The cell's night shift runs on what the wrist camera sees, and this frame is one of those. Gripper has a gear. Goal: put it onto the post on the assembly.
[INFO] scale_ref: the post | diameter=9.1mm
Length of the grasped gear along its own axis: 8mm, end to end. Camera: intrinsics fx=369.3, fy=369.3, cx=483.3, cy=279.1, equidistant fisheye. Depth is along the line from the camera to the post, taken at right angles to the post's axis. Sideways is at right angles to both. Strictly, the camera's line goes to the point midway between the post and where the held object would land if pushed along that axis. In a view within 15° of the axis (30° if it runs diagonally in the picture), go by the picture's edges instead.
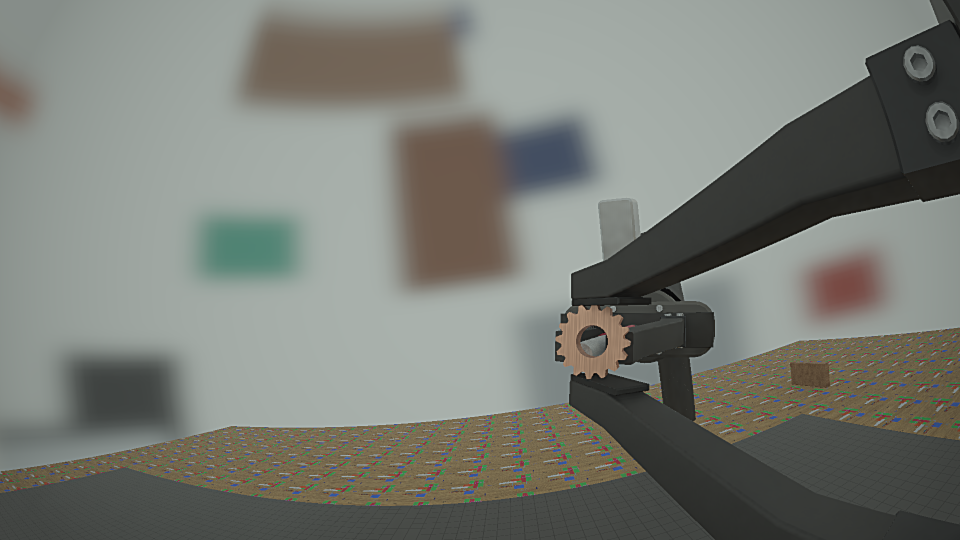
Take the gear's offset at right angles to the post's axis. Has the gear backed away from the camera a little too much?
No
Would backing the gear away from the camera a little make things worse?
No
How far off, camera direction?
8 mm too close to the camera.
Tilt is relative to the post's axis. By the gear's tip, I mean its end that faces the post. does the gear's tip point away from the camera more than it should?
yes
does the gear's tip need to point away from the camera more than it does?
no
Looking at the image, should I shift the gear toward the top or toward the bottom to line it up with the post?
Shift it toward the bottom of the image.
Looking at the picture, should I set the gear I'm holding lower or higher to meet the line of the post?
lower
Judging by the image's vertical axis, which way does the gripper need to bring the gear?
Down
